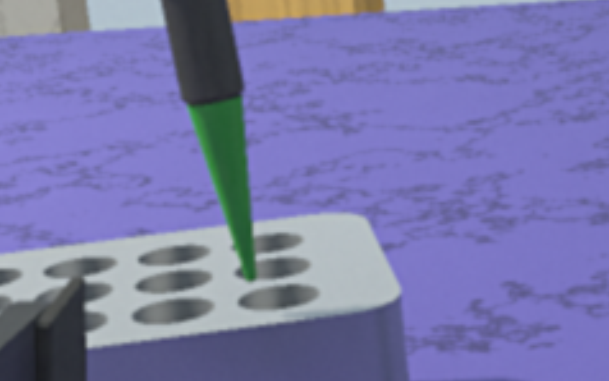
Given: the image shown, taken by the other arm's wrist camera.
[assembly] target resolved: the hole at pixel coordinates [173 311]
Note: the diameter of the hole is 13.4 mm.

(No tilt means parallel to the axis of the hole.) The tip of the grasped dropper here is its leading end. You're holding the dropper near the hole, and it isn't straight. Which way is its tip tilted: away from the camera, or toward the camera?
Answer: toward

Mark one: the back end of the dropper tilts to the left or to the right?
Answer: left

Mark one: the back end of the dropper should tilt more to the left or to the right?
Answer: right

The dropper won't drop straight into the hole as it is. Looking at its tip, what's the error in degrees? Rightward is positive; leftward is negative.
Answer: +4°

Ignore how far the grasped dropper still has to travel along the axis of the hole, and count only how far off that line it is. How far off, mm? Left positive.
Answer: -12.7 mm

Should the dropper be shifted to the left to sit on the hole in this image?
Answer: Yes

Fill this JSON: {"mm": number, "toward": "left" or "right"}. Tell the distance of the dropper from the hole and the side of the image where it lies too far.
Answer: {"mm": 12.7, "toward": "right"}

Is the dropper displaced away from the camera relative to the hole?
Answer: No

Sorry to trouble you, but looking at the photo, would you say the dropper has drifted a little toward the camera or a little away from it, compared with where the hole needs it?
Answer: toward

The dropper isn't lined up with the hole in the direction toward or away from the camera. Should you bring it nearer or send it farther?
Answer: Farther
